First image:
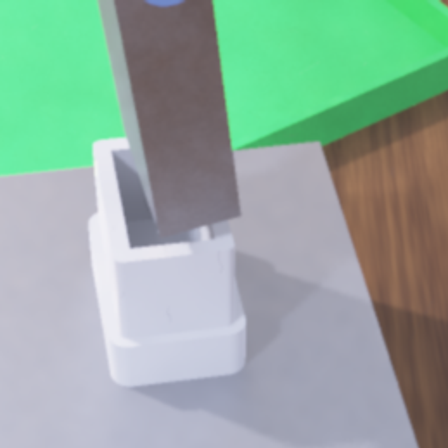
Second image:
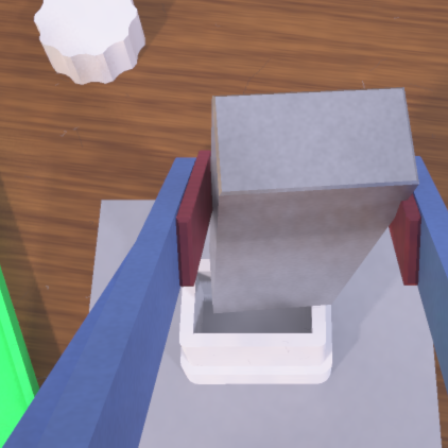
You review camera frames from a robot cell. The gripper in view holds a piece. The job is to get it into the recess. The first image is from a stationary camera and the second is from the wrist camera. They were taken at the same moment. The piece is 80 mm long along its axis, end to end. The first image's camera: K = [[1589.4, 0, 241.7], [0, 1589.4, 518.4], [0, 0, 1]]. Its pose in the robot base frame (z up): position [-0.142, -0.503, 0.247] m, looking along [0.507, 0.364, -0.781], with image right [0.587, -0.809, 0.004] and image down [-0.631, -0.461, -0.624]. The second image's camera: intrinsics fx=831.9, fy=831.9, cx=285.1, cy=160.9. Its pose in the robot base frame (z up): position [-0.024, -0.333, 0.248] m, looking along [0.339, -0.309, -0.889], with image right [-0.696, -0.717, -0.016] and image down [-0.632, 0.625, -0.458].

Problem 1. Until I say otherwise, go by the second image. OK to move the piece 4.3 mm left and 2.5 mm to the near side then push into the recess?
No. Swing the piece's tail end 5.2 deg left and 7.2 deg to the far side, pivoting on its tip. Twist it 5.6 deg clockwise, as seen from its tail end. Then make that move, and push it straight in.
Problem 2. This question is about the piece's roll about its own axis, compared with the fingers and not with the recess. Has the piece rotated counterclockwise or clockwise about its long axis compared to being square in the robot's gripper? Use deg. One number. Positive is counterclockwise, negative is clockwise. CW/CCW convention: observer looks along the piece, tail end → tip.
5.2
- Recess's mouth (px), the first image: [161, 193]
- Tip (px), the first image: [181, 174]
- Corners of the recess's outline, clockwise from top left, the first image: [110, 150], [191, 141], [215, 239], [129, 249]
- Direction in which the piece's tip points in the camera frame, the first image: [0.09, 0.52, 0.85]
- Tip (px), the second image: [269, 278]
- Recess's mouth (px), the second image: [253, 301]
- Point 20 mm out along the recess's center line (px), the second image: [248, 271]
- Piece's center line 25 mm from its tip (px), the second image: [279, 248]
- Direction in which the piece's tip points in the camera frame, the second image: [-0.09, 0.35, 0.93]
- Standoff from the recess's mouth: 6.9 mm
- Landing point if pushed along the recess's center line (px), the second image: [270, 288]
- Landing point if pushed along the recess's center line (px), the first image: [182, 206]
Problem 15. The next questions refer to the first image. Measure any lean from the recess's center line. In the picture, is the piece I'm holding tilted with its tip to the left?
No
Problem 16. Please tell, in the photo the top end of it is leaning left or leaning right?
left
